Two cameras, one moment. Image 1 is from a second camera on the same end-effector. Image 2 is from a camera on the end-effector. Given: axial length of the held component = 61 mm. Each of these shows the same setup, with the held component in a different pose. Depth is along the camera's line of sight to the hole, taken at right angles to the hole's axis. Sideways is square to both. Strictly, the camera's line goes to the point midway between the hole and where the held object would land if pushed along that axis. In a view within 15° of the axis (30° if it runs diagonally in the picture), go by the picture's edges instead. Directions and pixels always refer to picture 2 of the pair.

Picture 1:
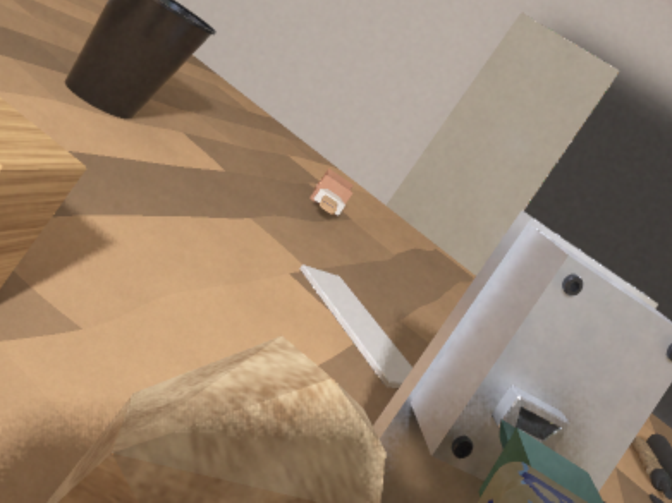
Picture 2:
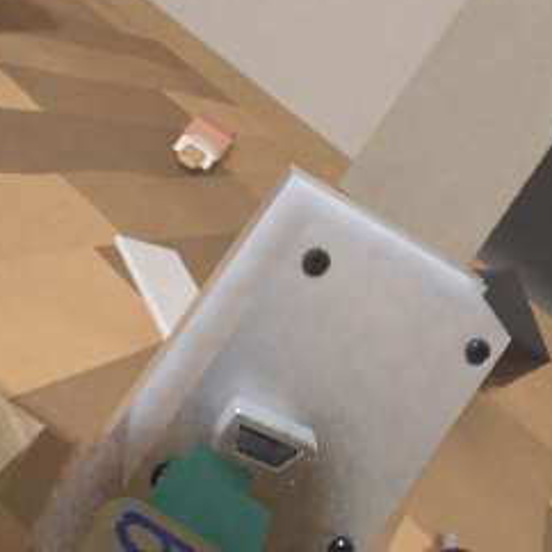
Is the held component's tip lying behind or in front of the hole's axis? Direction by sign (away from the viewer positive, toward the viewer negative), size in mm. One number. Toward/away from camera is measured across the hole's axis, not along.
-4.0
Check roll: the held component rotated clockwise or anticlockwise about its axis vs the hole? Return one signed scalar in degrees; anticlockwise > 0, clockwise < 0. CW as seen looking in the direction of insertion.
2
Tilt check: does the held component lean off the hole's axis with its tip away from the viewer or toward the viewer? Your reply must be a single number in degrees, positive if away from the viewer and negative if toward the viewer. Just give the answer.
13
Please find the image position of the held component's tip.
x=220, y=465
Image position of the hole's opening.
x=264, y=450
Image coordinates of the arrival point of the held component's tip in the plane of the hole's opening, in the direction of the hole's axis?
x=219, y=440
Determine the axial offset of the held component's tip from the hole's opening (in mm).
6.3 mm

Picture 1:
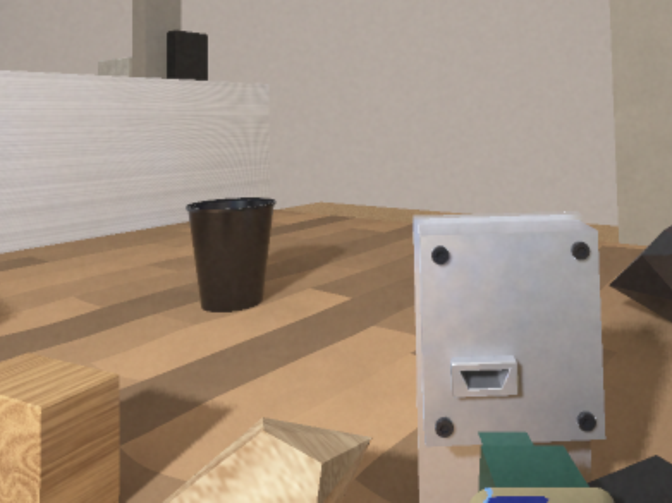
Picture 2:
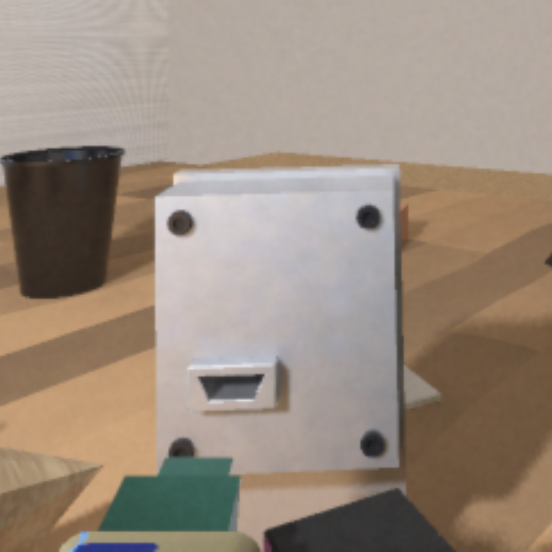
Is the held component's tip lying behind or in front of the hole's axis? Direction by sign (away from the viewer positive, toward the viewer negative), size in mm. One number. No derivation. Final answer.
1.7
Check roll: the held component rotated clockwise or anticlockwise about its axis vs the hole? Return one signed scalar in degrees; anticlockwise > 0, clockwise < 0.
-5
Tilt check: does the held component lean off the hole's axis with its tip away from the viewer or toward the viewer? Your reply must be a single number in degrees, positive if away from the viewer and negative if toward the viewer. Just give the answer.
2
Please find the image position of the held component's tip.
x=199, y=467
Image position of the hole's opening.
x=231, y=388
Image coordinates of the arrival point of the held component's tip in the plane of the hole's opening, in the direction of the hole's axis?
x=231, y=397
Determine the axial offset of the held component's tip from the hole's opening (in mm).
27.3 mm
